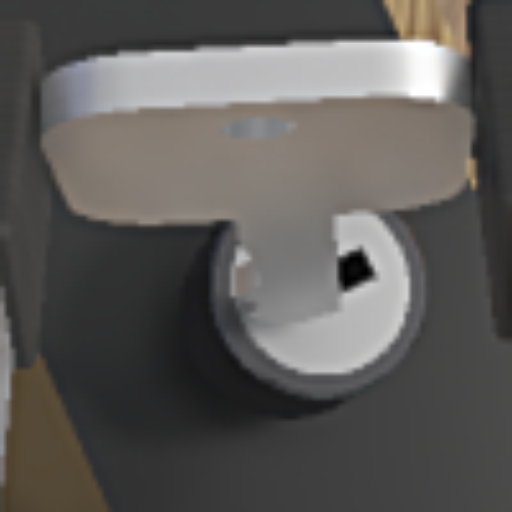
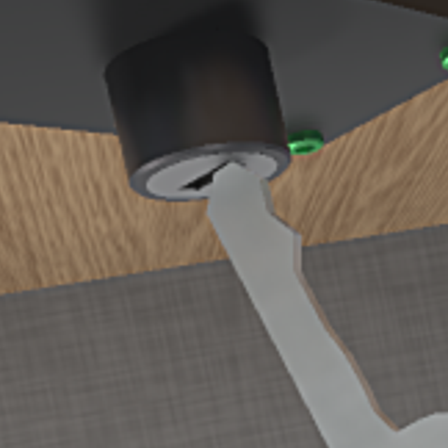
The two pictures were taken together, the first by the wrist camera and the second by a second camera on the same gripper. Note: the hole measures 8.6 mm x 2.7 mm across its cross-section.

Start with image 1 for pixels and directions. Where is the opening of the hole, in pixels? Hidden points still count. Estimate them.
(321, 283)
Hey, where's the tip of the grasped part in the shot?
(287, 309)
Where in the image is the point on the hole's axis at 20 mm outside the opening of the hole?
(390, 230)
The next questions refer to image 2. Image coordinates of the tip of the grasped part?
(227, 168)
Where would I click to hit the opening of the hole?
(212, 175)
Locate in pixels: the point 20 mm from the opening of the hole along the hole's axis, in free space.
(253, 358)
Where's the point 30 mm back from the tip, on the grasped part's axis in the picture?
(360, 422)
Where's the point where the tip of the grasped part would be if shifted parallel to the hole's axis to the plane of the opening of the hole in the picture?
(226, 164)
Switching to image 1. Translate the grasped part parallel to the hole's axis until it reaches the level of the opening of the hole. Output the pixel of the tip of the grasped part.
(286, 310)
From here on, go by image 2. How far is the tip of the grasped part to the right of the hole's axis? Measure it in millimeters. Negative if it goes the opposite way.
1.7
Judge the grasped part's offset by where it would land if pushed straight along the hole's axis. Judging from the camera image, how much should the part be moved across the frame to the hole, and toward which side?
1.7 mm toward the left
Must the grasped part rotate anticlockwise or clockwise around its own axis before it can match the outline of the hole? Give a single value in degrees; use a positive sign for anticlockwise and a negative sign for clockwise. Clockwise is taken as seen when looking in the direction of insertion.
23
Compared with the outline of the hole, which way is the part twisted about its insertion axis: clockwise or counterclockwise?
It's twisted clockwise.
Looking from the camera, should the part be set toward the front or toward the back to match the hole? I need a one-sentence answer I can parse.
It should be set toward the back.
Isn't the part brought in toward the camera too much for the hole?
Yes
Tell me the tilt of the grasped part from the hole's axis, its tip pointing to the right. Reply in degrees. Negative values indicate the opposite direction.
-15
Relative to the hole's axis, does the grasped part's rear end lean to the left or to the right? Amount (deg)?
Right, 15°
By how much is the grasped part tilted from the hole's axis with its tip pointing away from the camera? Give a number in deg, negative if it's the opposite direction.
4
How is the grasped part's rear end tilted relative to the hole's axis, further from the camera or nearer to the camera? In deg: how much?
Nearer, 4°
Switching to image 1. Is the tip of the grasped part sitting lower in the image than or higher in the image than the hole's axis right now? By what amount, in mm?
Lower, 2.2 mm
